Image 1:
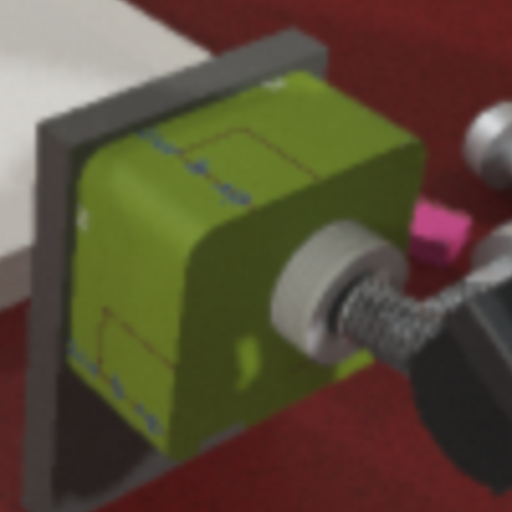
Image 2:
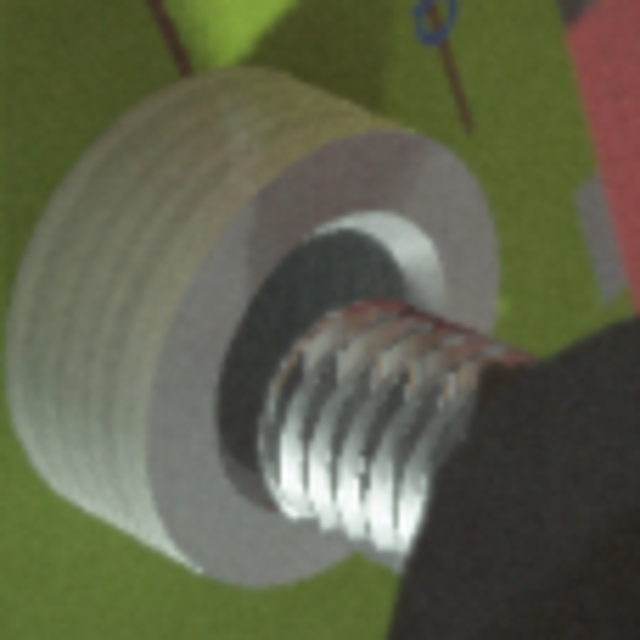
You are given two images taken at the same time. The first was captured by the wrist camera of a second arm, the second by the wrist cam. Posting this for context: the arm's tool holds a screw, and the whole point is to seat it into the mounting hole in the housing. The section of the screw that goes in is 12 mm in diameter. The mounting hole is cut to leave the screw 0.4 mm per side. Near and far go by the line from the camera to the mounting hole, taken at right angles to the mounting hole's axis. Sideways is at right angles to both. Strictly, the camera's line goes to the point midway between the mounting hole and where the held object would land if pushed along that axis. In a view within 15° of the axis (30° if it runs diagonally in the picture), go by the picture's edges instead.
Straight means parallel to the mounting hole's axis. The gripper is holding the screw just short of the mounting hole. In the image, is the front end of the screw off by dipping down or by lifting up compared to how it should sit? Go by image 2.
down
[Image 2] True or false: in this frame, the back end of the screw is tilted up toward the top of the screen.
True
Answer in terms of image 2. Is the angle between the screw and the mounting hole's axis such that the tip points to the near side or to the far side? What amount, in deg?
far side, 8 degrees
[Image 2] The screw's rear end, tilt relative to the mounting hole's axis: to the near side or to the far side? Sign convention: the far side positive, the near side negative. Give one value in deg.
-8
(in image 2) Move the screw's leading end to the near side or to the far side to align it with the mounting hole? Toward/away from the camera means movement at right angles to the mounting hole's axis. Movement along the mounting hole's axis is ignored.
near side
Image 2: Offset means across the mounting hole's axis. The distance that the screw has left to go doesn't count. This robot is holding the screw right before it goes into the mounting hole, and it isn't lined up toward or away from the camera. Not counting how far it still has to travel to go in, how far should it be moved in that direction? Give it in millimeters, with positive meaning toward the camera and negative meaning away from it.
+0.8 mm
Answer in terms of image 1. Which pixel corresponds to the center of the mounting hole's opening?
[358, 306]
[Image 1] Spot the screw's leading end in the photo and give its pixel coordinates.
[358, 308]
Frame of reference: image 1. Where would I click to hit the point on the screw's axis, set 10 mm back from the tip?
[410, 337]
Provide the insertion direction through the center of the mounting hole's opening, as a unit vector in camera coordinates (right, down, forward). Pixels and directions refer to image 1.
[-0.55, -0.42, 0.72]
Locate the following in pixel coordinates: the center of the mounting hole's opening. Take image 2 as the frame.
[336, 365]
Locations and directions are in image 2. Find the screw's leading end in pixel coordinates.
[351, 413]
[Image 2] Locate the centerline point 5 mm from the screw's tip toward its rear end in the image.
[426, 446]
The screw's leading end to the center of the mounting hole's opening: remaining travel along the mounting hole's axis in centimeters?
0.13 cm
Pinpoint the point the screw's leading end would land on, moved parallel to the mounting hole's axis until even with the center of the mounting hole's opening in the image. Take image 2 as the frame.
[329, 402]
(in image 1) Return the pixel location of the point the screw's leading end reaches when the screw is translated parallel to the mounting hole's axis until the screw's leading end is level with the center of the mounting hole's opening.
[352, 303]
